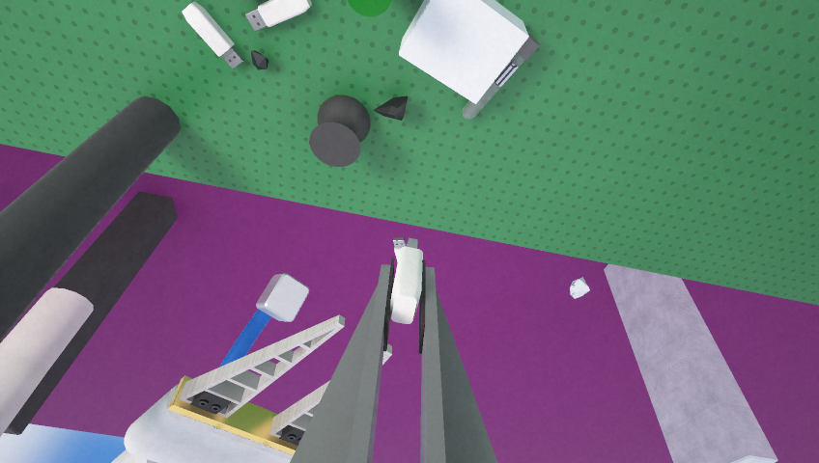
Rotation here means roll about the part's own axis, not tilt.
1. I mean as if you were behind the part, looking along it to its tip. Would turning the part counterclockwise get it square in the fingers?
Yes
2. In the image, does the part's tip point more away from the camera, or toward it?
Away
